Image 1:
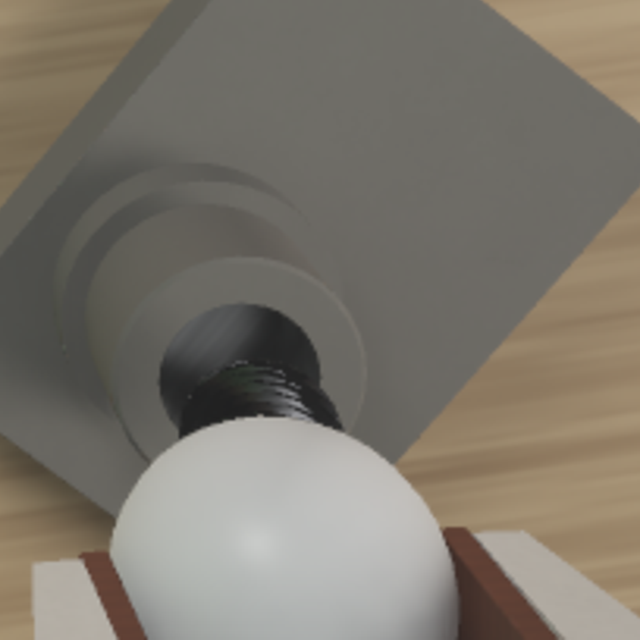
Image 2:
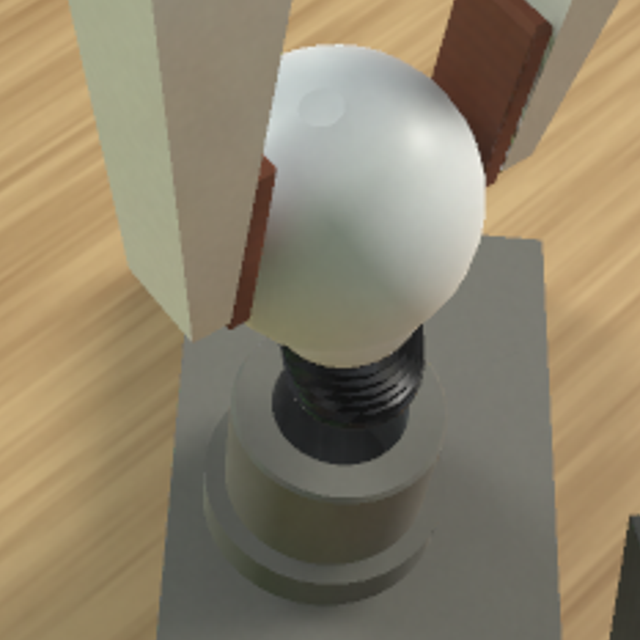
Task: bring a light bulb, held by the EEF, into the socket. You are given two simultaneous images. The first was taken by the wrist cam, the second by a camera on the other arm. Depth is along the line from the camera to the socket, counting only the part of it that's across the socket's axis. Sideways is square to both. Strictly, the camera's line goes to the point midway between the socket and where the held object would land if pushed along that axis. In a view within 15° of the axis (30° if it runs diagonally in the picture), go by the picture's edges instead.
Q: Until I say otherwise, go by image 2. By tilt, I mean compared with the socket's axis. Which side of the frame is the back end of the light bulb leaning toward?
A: Left

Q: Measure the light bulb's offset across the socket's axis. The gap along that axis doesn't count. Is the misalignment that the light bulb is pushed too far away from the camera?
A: No

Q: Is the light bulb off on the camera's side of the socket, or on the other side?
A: the camera's side

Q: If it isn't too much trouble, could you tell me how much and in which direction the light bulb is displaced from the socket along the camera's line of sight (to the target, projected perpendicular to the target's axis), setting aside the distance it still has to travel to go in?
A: 0.8 mm toward the camera

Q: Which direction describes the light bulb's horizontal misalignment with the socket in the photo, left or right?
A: Right

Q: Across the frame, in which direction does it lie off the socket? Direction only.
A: right

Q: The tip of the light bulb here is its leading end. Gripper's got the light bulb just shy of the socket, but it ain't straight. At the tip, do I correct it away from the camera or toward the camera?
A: Toward
